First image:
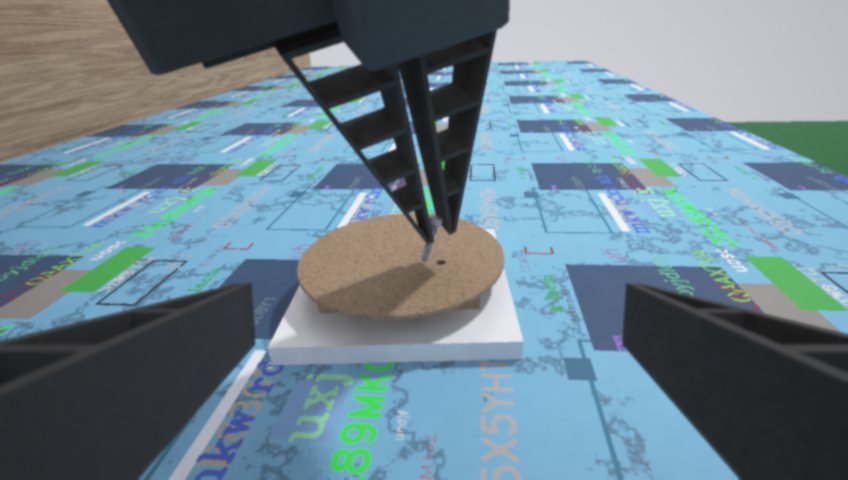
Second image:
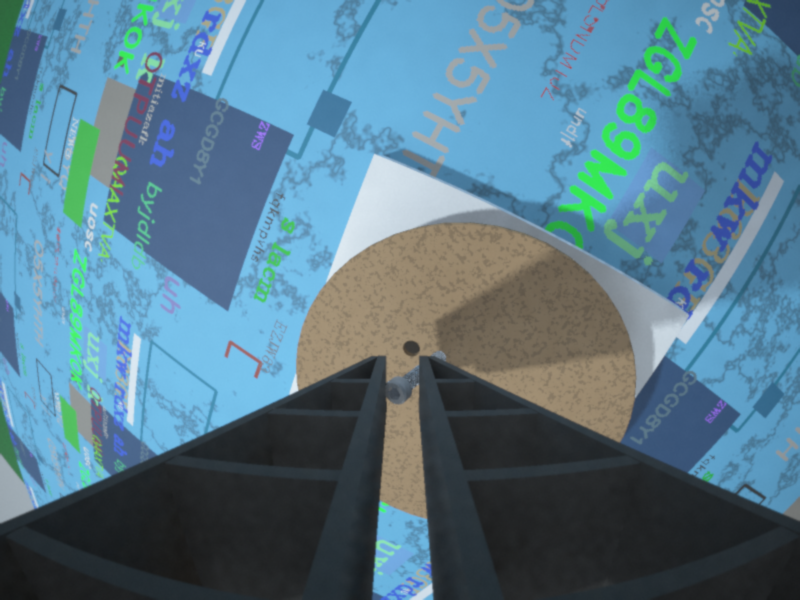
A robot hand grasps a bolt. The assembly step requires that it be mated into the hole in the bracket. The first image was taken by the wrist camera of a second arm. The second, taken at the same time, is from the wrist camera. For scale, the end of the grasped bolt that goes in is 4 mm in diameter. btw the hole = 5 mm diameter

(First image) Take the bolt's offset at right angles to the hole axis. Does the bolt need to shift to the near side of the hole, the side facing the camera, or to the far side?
far
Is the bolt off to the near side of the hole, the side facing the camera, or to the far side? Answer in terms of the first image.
near
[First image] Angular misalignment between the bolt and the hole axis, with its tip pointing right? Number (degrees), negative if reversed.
-18
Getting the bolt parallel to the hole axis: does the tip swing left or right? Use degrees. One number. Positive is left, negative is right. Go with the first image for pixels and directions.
-18
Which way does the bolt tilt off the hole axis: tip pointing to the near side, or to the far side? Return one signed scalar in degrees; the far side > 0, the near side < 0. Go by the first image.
-7
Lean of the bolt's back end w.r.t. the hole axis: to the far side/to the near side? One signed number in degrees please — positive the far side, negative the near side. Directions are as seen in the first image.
7
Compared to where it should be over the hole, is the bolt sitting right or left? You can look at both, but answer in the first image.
left
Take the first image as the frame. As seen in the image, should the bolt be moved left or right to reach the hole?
Right
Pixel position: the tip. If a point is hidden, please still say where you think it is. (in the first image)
(424, 260)
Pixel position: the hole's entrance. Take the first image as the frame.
(440, 262)
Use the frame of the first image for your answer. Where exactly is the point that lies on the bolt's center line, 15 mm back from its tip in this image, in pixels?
(432, 233)
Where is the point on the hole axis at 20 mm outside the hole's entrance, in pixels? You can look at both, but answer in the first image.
(439, 226)
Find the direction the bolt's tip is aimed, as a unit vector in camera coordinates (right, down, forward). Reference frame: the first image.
[-0.27, 0.91, 0.32]
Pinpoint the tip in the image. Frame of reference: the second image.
(440, 357)
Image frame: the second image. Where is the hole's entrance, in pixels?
(411, 348)
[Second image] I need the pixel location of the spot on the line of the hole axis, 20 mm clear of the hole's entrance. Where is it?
(394, 381)
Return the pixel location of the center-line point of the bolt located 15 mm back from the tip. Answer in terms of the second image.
(412, 379)
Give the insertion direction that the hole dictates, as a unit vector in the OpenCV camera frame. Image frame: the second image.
[0.23, -0.32, 0.92]
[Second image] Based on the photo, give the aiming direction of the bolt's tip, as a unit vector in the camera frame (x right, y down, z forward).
[0.53, -0.28, 0.80]
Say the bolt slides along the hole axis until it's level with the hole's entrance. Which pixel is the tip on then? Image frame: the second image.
(441, 352)
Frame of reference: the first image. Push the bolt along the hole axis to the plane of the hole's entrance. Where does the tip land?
(424, 265)
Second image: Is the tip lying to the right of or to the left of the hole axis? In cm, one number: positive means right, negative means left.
0.83
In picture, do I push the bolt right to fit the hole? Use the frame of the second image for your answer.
No
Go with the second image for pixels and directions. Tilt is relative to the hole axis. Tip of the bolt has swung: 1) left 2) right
2
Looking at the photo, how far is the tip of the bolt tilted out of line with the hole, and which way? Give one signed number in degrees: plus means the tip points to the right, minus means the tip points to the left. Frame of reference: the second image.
18°
